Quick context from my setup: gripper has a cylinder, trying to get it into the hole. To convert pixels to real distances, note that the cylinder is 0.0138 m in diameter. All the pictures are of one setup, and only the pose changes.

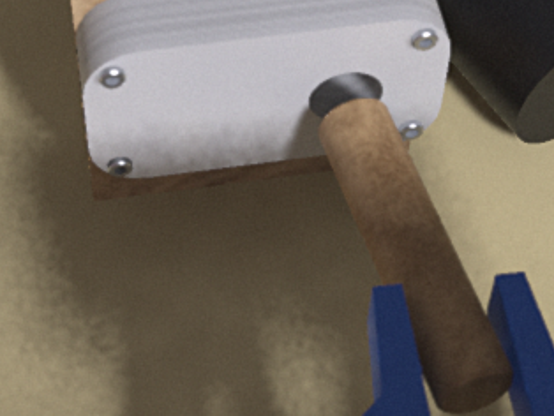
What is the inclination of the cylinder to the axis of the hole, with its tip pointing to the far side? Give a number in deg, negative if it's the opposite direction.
-2
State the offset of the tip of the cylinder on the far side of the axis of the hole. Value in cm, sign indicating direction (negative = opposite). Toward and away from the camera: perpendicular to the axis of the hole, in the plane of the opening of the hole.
0.02
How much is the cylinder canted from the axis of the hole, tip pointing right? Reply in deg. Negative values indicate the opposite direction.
-8

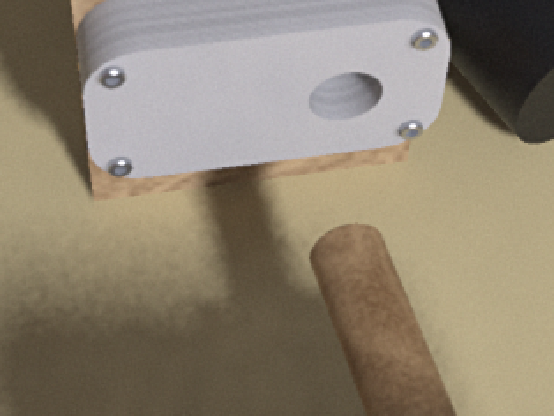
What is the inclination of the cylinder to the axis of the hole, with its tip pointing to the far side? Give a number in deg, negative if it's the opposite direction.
3
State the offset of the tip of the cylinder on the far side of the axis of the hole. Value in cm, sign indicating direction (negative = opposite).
0.68
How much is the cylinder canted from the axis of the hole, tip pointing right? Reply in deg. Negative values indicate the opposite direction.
-7

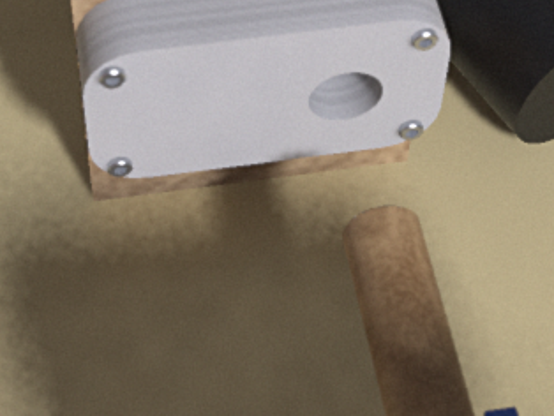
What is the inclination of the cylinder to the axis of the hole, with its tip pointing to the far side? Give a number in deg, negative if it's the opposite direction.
0
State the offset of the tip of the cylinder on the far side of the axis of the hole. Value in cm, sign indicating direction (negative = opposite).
0.00
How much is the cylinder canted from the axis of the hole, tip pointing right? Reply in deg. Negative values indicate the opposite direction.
0
